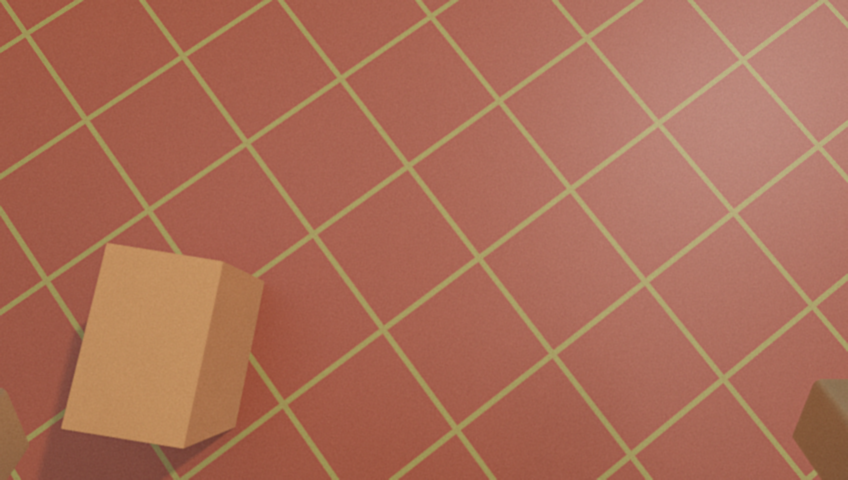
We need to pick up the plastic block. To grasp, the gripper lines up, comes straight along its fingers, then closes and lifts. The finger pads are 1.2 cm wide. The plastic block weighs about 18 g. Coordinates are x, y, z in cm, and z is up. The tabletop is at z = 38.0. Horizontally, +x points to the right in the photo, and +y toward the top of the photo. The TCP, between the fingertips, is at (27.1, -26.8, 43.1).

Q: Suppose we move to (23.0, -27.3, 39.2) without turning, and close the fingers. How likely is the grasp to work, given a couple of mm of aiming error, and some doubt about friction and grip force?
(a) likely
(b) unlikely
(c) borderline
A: a

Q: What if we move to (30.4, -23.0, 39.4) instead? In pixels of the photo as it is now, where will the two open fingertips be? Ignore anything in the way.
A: (313, 209) and (841, 206)
